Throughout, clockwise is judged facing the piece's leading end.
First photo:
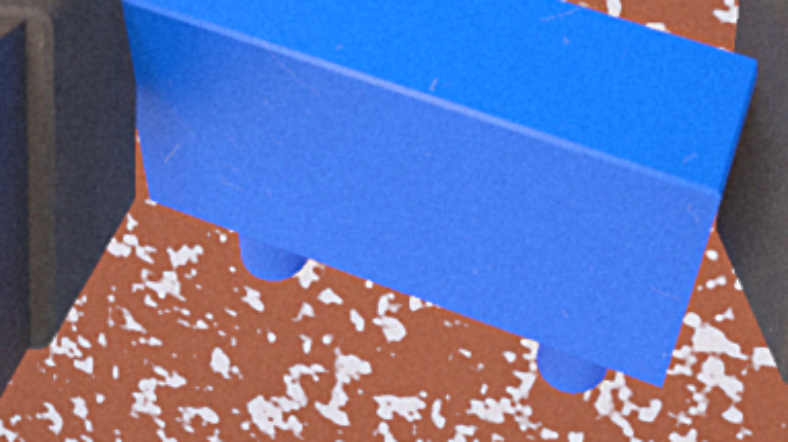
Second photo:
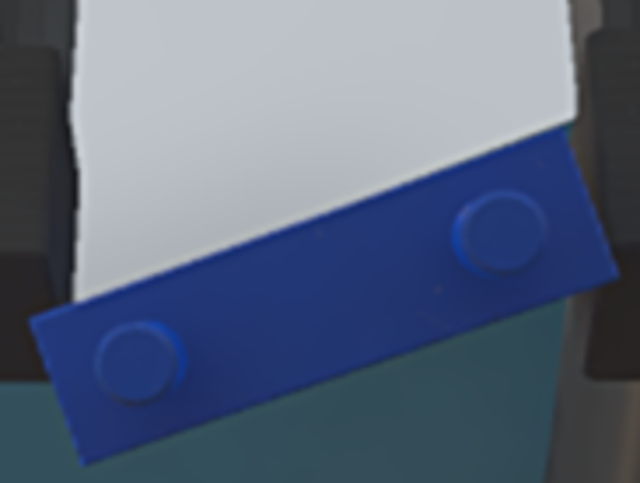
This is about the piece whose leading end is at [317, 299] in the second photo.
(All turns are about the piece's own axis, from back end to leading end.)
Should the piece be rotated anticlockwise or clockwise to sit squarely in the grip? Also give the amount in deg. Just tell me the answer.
19° clockwise

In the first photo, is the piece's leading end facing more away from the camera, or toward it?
Away
